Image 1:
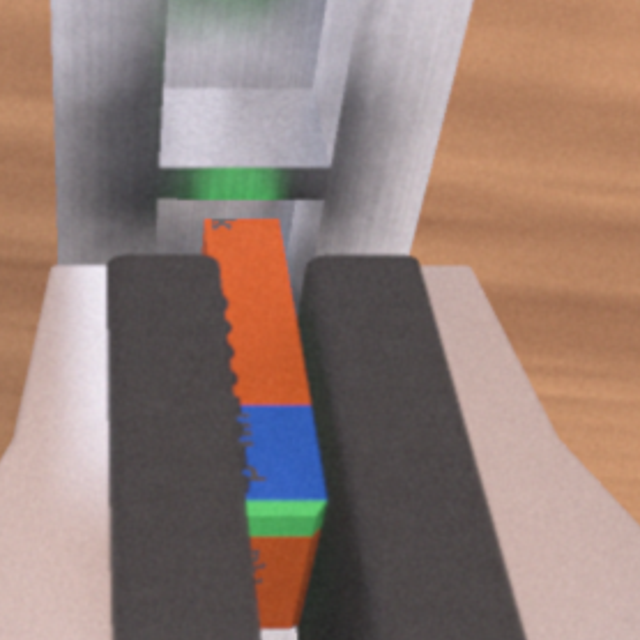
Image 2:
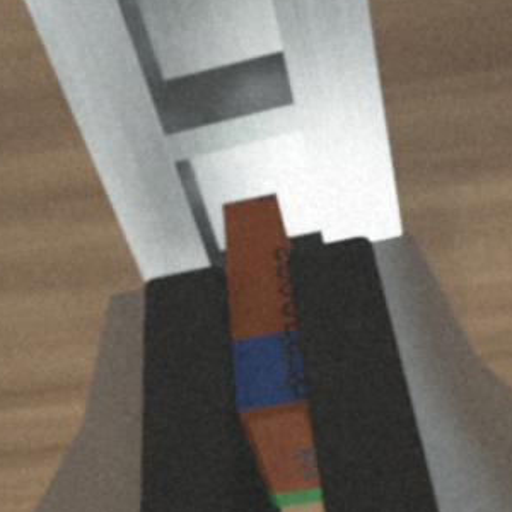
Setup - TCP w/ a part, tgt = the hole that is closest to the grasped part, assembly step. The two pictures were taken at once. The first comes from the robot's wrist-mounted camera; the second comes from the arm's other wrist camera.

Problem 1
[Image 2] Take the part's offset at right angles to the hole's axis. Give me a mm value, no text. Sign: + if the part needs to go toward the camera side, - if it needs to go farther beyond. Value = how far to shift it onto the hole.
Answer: 2

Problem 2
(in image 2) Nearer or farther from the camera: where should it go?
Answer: nearer

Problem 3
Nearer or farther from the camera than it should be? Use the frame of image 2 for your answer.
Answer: farther
